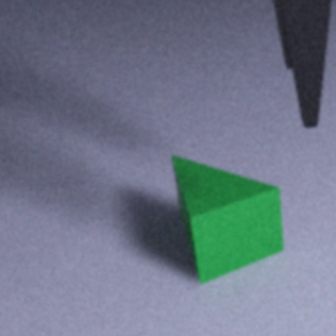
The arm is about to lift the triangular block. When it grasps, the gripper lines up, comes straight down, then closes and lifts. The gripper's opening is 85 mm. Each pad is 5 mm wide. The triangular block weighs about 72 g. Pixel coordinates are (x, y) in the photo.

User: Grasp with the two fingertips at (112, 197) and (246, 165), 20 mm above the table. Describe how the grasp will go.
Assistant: It's held firmly, and lifts cleanly.
